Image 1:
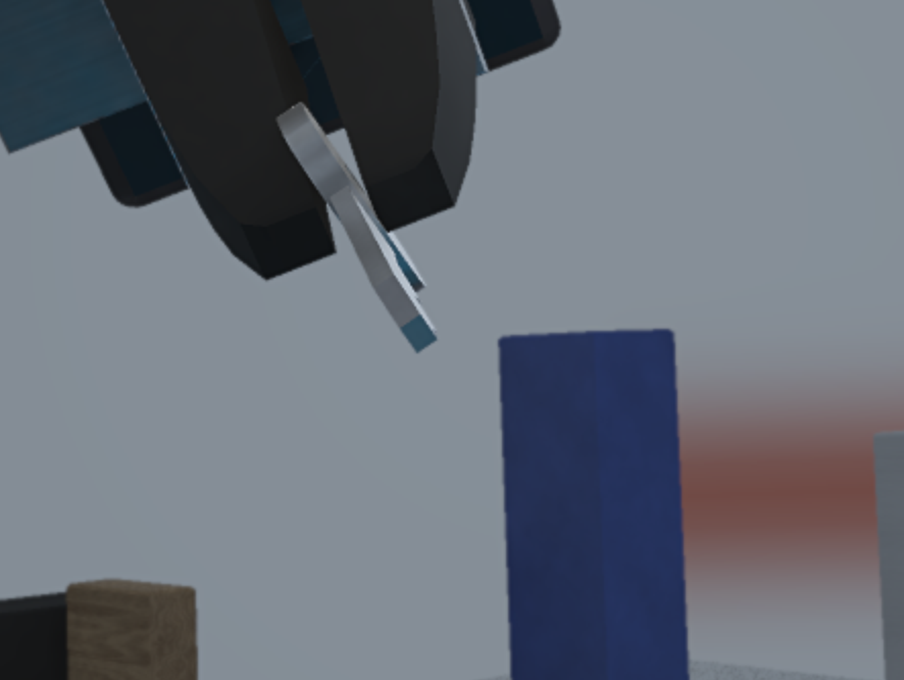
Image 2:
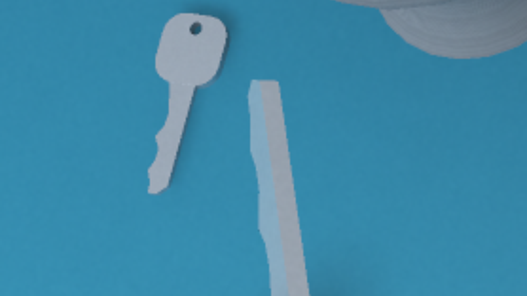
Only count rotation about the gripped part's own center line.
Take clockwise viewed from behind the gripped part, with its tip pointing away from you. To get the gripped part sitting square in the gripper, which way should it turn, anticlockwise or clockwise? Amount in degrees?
anticlockwise, 12.1°

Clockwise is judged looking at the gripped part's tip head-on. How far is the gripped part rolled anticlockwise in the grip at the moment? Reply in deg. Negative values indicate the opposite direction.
12.1

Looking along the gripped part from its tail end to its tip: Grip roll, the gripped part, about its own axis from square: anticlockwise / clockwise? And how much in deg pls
clockwise, 12.1°

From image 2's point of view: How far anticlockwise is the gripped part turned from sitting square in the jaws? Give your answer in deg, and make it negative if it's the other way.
-12.1
